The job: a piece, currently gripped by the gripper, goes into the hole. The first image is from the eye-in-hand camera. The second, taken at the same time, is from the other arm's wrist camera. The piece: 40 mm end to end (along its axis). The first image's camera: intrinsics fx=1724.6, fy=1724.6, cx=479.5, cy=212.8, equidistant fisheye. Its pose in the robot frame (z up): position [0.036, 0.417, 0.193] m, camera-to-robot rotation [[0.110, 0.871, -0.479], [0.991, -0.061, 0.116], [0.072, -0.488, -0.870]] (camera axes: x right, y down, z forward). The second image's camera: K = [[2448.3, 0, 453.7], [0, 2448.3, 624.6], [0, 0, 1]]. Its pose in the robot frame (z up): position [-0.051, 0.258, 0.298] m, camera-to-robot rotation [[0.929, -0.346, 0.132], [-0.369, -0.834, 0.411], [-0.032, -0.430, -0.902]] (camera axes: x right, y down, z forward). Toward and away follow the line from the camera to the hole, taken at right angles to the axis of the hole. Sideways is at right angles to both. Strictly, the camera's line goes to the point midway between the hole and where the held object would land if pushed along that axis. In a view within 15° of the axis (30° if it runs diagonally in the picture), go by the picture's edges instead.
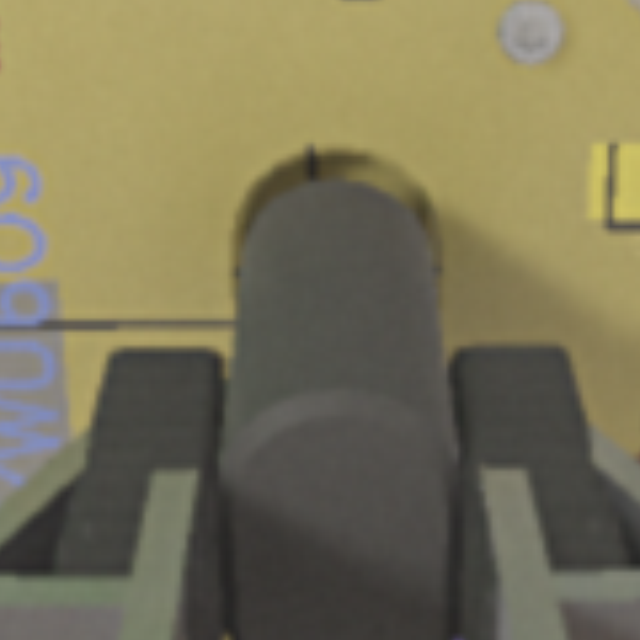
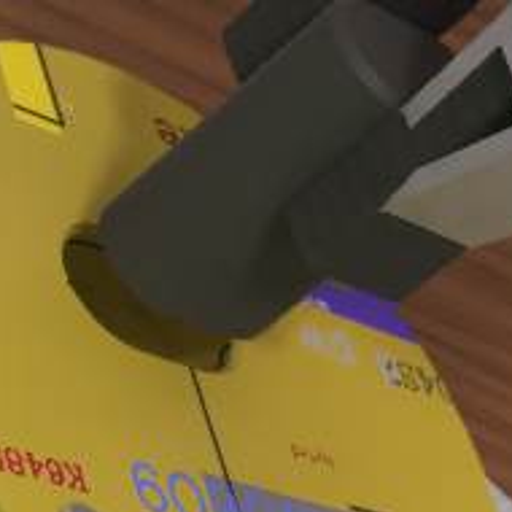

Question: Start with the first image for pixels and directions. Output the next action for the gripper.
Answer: It's lined up and straight, so push it straight in.
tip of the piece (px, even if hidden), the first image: (337, 315)
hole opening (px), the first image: (337, 296)
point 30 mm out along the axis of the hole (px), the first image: (340, 463)
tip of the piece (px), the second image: (177, 277)
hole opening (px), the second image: (153, 298)
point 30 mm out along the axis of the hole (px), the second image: (329, 147)
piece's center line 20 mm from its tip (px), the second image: (294, 177)
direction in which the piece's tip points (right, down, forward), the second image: [-0.72, 0.50, 0.49]
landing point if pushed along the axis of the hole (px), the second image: (152, 298)
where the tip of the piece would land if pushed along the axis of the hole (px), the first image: (337, 294)
